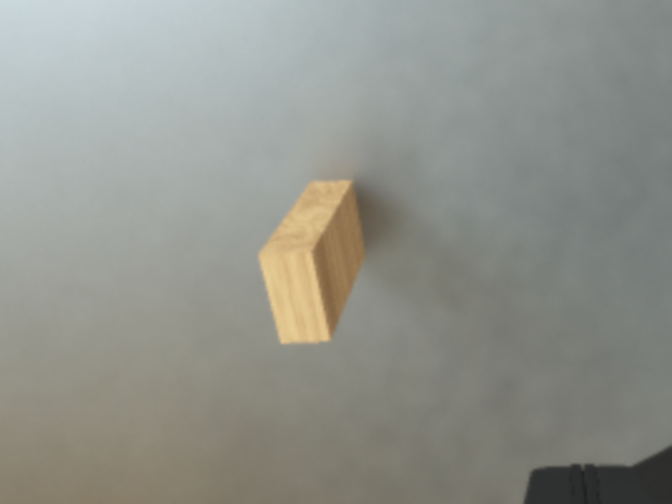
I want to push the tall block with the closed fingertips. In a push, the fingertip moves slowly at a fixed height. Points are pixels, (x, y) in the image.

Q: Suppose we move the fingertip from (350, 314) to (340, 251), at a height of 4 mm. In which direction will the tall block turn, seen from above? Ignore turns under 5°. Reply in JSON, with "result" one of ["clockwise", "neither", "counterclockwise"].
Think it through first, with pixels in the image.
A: In the image, it goes mostly up.
The center of mass is at (319, 255). Projected to the push's height, it's at (336, 224).
The push's line passes through the center of mass.
Pushing up, through the center of mass, slides it with almost no turn.
Answer: {"result": "neither"}
